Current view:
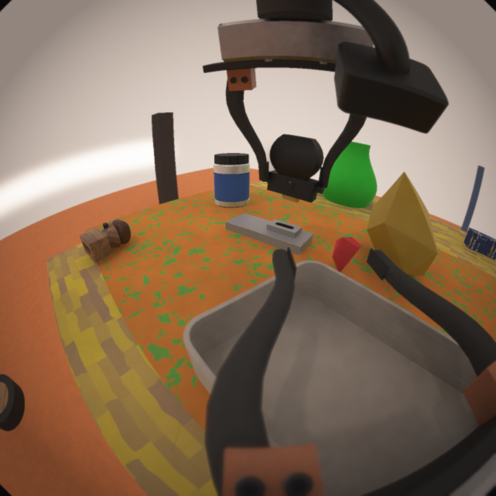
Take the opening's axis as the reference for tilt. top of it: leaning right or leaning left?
right
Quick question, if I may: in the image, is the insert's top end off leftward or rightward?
It is off 4° rightward.
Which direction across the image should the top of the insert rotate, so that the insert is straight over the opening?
Left
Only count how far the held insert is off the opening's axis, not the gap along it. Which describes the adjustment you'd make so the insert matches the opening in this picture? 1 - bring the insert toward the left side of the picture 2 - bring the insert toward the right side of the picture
1
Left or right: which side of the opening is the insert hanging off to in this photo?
right
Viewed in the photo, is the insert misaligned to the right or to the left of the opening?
Right
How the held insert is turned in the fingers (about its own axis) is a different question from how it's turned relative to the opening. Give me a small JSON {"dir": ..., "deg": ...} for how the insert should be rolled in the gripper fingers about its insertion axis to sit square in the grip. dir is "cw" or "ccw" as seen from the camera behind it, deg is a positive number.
{"dir": "ccw", "deg": 20}
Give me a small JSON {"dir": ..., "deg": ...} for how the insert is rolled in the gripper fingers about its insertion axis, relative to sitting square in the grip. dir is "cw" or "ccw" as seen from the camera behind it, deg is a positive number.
{"dir": "cw", "deg": 20}
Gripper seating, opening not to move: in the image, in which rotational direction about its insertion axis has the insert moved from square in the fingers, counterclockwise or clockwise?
Clockwise
